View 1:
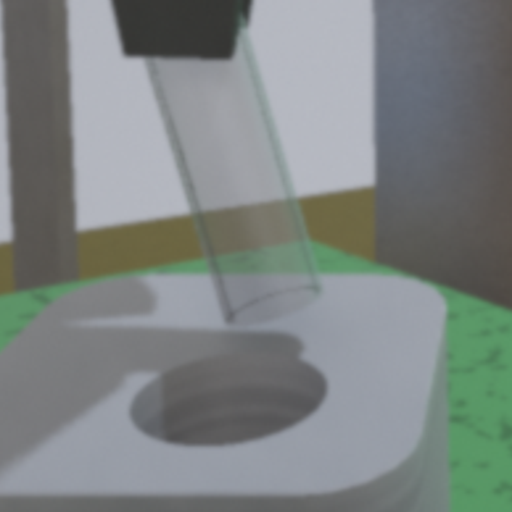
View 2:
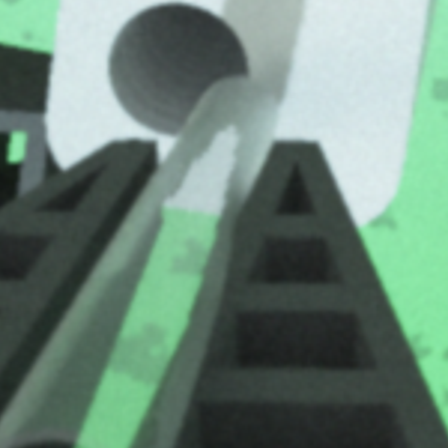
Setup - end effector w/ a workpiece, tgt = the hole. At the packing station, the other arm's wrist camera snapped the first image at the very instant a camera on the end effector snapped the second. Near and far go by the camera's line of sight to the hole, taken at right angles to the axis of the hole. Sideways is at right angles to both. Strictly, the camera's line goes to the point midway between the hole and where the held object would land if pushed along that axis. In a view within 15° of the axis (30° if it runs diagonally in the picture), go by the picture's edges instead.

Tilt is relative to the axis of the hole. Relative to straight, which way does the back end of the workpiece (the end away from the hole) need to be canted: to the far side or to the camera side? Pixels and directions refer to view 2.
Far side
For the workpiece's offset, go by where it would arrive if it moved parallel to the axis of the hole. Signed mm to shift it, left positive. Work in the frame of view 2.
7.2 mm
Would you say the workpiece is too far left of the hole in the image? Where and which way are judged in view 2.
No
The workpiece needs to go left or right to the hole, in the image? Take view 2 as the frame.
Left
